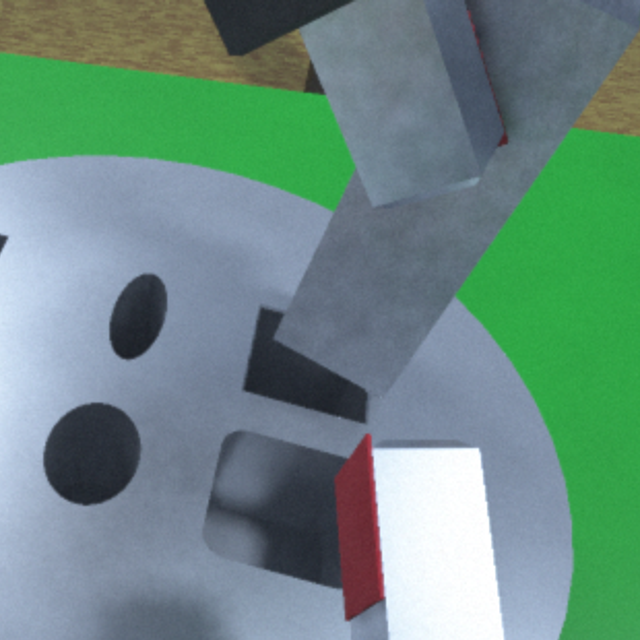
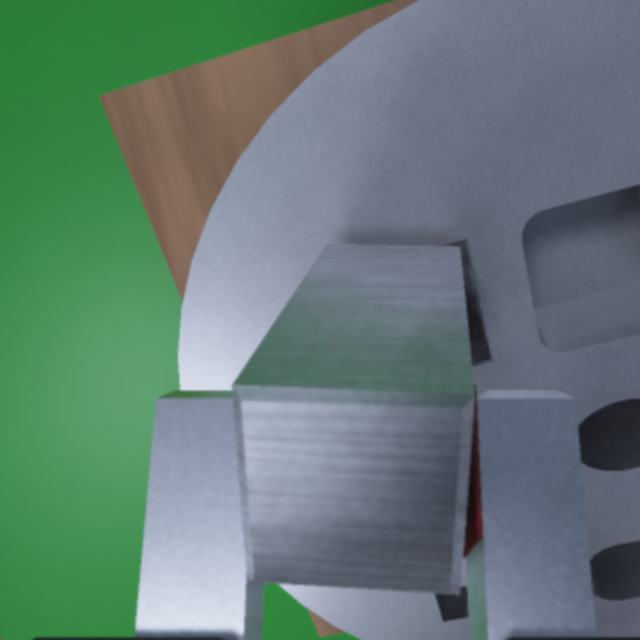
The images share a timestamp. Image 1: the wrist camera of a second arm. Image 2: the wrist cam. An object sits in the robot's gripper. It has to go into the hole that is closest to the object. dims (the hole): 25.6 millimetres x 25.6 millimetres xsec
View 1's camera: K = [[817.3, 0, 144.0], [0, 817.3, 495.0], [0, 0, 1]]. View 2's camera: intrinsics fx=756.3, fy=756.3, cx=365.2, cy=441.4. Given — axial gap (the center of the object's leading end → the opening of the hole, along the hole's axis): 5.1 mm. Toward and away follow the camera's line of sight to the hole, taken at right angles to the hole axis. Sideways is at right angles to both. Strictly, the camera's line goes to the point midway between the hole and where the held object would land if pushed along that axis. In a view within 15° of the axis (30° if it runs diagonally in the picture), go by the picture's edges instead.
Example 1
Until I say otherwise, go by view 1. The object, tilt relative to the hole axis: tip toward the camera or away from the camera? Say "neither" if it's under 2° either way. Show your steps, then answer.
If it were straight, the object would be seen about 49° from end-on
It's seen about 52° from end-on
Its rear end leans 52 - 49 = 3° away from the camera, so its tip points toward the camera
Answer: toward

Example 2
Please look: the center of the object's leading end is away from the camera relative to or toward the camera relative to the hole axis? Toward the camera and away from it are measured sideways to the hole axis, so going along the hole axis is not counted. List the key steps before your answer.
View 1: tip at [345, 338], hole at [311, 361]
View 2: tip at [392, 308], hole at [417, 318]
Let g be the gap along the axis, d the offset away from view 1's camera, and s the offset to the right in view 1
s ≈ 4.2 mm
In view 1 it looks 7.1 mm out along the axis: 0.73 g + 0.69 d - 0.01 s = 7.1
In view 2 it looks -4.8 mm across the axis (right is positive): -1.0 d + 0.05 s = -4.8
Solving: g = 5.0 mm, d = 5.0 mm
Answer: away

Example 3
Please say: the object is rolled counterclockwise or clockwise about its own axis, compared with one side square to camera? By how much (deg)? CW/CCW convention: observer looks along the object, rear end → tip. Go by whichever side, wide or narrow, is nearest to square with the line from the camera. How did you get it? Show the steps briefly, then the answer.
Across its tip, its midline runs from [297, 312] to [393, 364]
Square to the camera, that would run from [297, 312] to [392, 364]
So it's rolled about 0°
Answer: 0°

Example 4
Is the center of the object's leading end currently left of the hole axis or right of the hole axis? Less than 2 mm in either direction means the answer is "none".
right

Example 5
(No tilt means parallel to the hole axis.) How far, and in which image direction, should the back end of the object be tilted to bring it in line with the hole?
3° to the left

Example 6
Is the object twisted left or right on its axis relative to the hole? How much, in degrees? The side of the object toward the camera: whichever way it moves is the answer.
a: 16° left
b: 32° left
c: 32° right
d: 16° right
a

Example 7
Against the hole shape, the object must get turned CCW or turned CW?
CCW

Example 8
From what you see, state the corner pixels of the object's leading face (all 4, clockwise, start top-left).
[316, 285], [407, 334], [376, 396], [278, 342]

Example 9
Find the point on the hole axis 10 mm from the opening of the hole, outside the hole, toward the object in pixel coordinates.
[327, 328]

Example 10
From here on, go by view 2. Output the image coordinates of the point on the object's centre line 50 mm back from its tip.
[370, 410]

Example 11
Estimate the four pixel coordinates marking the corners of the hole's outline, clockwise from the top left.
[339, 275], [466, 241], [491, 360], [373, 388]

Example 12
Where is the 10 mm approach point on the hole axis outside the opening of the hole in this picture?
[419, 336]

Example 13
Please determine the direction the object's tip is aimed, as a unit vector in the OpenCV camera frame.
[0.09, -0.44, 0.89]

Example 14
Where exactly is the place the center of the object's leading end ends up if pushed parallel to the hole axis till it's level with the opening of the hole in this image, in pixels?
[392, 299]

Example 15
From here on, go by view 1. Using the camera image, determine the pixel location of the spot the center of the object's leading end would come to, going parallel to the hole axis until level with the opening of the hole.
[336, 355]
